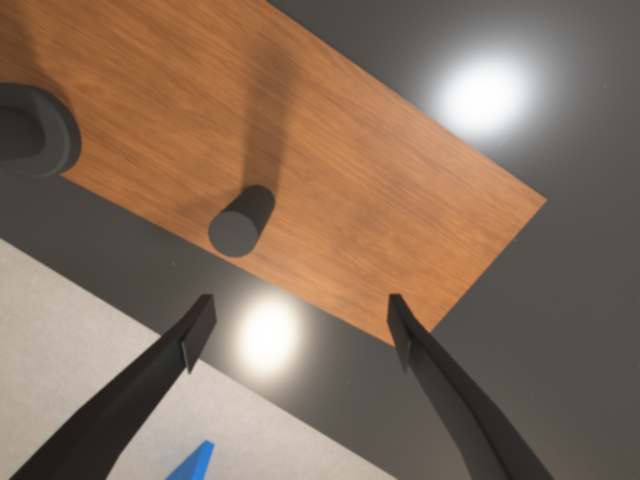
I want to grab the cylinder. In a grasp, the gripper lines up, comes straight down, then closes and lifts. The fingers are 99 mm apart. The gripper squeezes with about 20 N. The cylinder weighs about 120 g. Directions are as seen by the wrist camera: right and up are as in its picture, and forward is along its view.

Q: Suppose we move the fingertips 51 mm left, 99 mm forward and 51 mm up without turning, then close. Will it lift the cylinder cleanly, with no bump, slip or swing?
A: Yes

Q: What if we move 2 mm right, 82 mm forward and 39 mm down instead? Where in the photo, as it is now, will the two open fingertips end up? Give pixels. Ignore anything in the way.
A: (250, 332) and (368, 332)

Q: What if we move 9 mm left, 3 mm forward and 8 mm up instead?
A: (200, 292) and (370, 292)

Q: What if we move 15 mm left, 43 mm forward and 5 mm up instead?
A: (215, 287) and (354, 287)

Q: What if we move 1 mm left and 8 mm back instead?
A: (208, 311) and (389, 310)

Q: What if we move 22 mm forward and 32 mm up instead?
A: (226, 250) and (380, 250)

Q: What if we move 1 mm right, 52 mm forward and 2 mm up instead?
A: (239, 289) and (373, 289)

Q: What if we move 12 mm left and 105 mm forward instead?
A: (241, 282) and (349, 282)

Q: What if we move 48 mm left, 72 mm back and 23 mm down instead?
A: (1, 422) and (294, 421)
